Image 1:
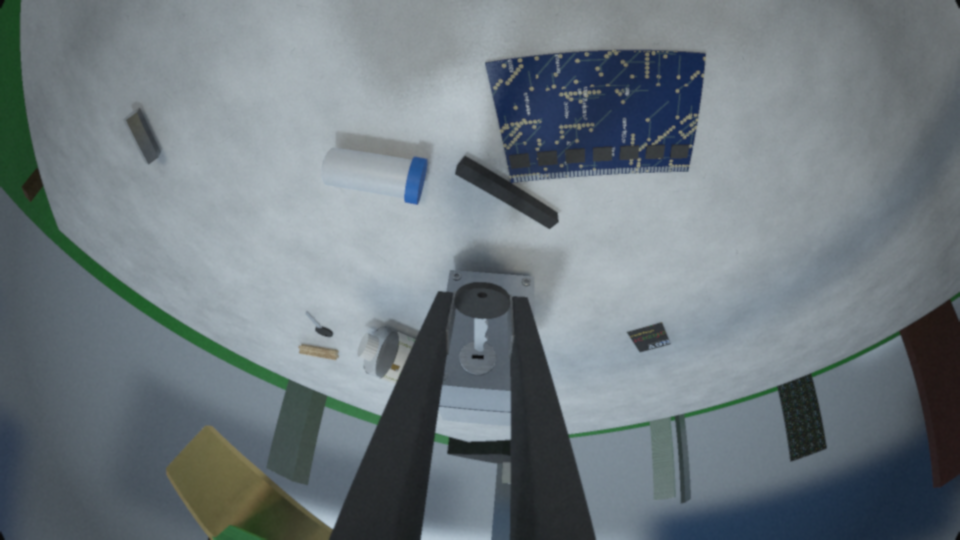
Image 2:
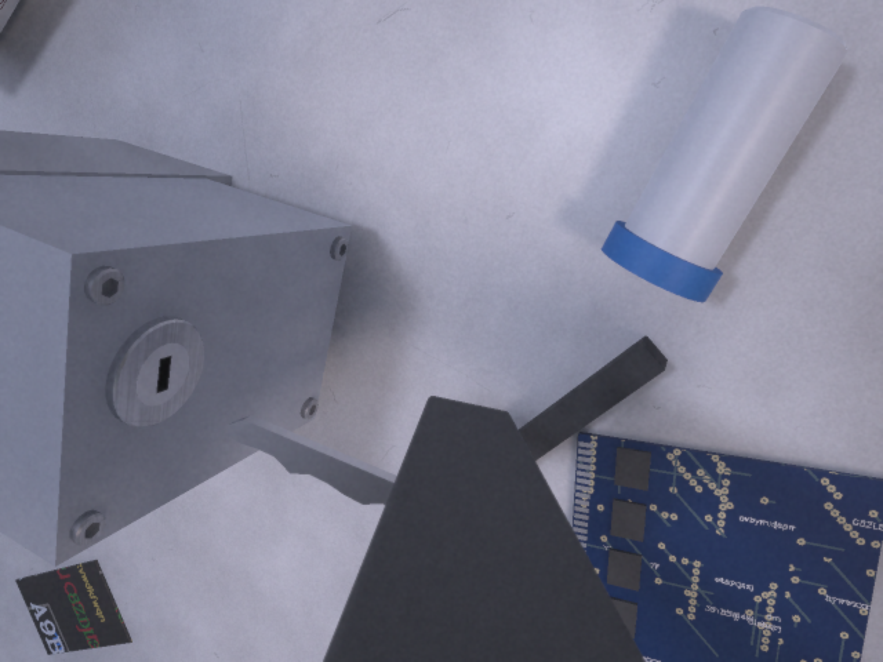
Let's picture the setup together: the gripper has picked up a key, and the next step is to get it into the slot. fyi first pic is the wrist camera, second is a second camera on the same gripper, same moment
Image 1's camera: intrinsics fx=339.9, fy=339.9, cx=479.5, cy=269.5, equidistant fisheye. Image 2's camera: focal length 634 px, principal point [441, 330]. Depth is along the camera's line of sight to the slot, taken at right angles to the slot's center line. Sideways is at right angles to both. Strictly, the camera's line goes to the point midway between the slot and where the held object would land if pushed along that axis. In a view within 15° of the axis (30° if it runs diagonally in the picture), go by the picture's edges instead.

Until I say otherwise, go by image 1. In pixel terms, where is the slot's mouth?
[477, 357]
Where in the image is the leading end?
[480, 349]
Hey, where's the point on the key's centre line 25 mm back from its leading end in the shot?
[481, 325]
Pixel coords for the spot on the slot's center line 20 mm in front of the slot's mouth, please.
[478, 342]
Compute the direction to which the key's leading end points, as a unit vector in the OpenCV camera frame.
[-0.01, 0.63, 0.77]
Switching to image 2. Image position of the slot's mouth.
[163, 374]
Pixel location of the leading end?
[231, 427]
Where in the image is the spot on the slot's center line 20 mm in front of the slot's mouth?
[250, 414]
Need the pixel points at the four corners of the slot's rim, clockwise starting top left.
[159, 358], [171, 355], [167, 389], [156, 393]
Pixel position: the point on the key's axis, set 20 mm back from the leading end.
[332, 470]
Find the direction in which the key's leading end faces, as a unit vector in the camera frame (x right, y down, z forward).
[-0.91, -0.30, 0.29]
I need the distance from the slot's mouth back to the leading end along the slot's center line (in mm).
19.3
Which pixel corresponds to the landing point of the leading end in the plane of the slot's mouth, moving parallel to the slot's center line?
[146, 387]
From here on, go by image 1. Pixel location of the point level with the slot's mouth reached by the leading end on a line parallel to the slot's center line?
[479, 363]
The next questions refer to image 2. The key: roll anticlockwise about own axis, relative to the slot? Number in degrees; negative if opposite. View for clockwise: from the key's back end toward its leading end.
1
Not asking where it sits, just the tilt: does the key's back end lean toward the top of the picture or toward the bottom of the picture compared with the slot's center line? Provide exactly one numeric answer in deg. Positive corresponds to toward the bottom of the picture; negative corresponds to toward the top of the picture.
-2
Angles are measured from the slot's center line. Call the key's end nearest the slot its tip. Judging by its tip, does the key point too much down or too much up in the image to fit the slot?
down
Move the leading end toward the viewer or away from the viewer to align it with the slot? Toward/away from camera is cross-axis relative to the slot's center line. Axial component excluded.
Away
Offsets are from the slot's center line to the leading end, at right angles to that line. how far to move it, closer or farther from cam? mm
farther, 2.2 mm
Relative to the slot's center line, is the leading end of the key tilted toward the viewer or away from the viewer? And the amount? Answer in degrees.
1° toward
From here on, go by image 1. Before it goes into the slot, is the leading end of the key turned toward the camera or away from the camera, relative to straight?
toward
